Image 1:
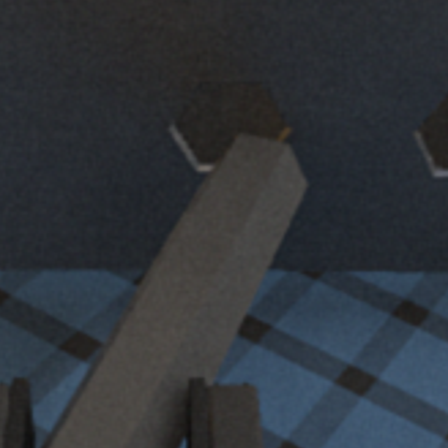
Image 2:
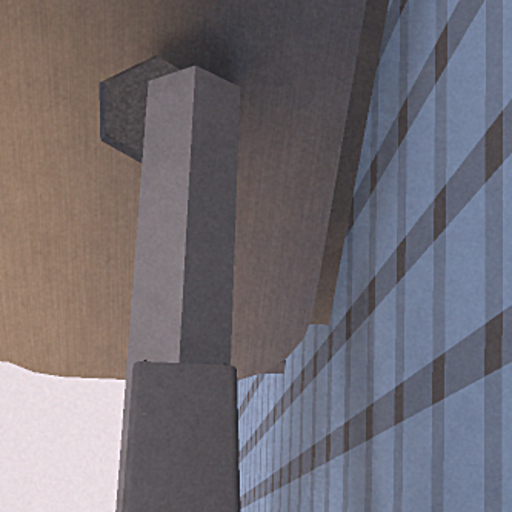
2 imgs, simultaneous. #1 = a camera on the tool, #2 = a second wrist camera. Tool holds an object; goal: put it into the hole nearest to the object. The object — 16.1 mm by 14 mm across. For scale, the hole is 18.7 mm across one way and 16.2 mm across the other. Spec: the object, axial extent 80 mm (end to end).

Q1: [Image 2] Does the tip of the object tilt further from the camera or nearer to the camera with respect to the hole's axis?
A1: Nearer

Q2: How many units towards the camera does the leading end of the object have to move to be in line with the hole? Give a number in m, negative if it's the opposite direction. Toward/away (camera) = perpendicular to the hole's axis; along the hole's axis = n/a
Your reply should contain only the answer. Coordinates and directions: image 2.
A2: -0.0052

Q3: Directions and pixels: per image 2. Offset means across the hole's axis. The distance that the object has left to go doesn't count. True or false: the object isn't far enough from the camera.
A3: True
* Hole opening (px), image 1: (230, 128)
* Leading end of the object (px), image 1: (261, 173)
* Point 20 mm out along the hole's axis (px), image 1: (238, 200)
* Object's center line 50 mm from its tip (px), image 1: (152, 371)
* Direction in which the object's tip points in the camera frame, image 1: [0.36, -0.66, 0.65]
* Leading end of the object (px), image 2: (193, 101)
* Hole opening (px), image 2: (154, 115)
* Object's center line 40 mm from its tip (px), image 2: (180, 329)
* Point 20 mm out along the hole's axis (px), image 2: (149, 184)
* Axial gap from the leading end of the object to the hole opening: 0.0044 m
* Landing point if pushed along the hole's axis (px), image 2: (193, 87)
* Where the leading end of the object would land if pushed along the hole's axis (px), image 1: (258, 158)
